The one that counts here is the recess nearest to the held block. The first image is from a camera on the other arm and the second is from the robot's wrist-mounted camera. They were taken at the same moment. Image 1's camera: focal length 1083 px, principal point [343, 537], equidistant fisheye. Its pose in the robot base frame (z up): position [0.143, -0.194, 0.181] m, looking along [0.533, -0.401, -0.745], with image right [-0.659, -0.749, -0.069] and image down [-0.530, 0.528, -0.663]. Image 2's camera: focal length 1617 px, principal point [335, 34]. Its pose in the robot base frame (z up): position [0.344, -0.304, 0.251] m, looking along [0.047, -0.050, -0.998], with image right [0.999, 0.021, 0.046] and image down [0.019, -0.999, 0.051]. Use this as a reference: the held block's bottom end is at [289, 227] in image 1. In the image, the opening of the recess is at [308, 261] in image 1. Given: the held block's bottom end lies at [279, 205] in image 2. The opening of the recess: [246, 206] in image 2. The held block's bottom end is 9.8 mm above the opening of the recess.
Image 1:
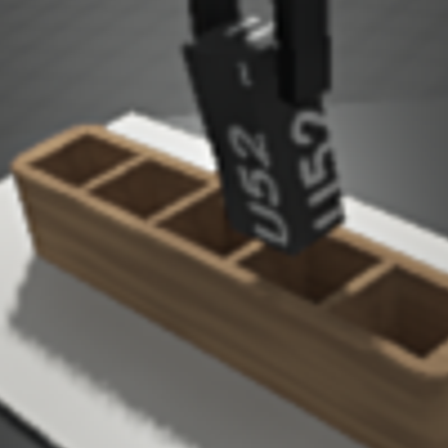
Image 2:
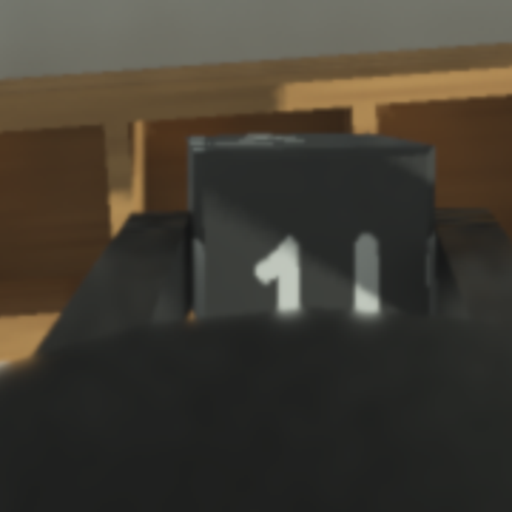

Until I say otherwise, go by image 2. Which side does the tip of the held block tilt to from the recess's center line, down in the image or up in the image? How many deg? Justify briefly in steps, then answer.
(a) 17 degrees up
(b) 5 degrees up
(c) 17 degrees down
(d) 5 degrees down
Tip at [279, 205]
50 mm back along its center line: [310, 237]
If it were straight, that would be at [284, 277]
The difference has a component of 40.0 px up in the image
At about 9.16 px/mm, that's 40.0 / 9.16 = 4.4 mm
Its tail end leans asin(4.4 / 50) = 5° that way, so its tip points down in the image
So: d

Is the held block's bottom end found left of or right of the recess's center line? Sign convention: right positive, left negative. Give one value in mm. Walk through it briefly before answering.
Tip at [279, 205], recess at [246, 206]
Gap along the axis ≈ 9.8 mm
Pushed straight in, it lands at [278, 194]
Its miss has a component of 31.7 px right
Scale that way ≈ 6.9 px/mm
Offset = 31.7 / 6.9 = 4.6 mm
So: 4.6

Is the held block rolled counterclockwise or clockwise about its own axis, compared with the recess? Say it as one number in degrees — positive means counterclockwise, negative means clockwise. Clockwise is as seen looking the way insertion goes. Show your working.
Across its tip, its midline runs from [194, 207] to [362, 203]
Matched to the recess, that would run from [195, 212] to [362, 198]
So it's rolled about 3° clockwise
So: -3

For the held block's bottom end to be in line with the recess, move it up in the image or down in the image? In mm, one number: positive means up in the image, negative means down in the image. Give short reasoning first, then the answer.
Tip at [279, 205], recess at [246, 206]
Gap along the axis ≈ 9.8 mm
Pushed straight in, it lands at [278, 194]
Its miss has a component of 11.2 px up in the image
Scale that way ≈ 6.85 px/mm
Offset = 11.2 / 6.85 = 1.6 mm
So: -1.6
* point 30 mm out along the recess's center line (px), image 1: [298, 165]
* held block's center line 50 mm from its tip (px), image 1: [248, 62]
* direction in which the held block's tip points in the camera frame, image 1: [0.17, 0.64, 0.75]
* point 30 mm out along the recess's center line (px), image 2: [244, 243]
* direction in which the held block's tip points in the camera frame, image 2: [-0.10, 0.04, 0.99]
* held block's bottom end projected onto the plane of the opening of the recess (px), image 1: [293, 257]
